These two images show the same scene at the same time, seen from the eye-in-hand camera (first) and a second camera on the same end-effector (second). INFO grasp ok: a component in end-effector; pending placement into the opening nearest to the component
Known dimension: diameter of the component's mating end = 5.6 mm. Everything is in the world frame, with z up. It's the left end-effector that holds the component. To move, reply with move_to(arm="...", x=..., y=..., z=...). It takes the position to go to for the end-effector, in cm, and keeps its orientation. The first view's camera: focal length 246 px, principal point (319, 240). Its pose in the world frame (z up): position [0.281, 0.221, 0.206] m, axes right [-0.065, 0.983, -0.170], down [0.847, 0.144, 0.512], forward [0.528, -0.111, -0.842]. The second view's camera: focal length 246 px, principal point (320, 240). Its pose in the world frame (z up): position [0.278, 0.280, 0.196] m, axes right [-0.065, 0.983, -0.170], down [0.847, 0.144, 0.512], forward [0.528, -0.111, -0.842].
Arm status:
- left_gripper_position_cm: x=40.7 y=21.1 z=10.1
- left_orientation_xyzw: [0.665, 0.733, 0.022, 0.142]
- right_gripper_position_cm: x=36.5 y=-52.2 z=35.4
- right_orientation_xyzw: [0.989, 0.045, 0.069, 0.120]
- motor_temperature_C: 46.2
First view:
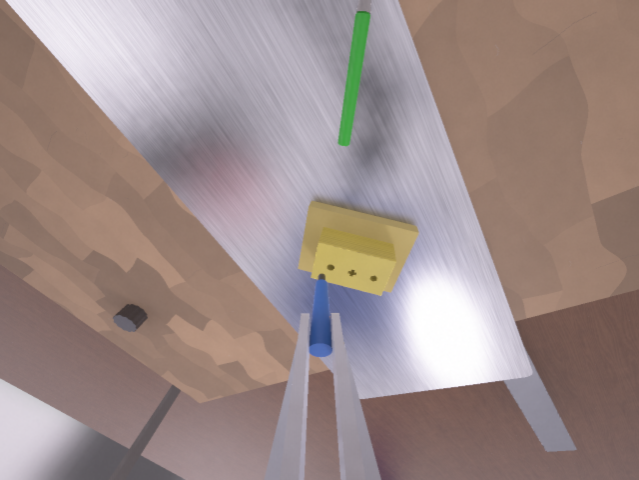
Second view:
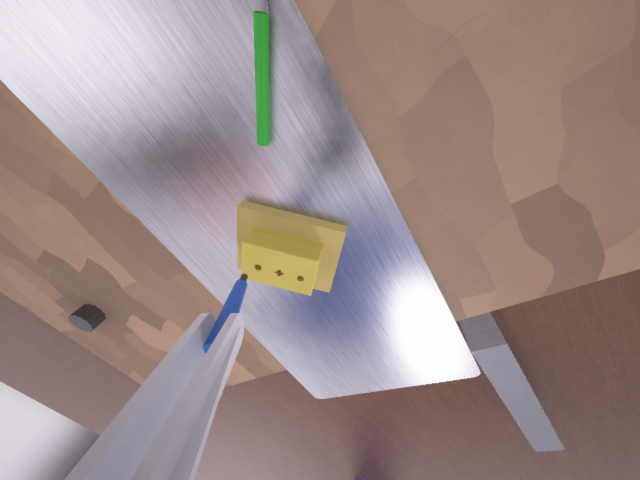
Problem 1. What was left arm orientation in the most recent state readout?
[0.665, 0.733, 0.022, 0.142]
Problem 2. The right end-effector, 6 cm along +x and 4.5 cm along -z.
move_to(arm="right", x=42.5, y=-52.2, z=30.9)
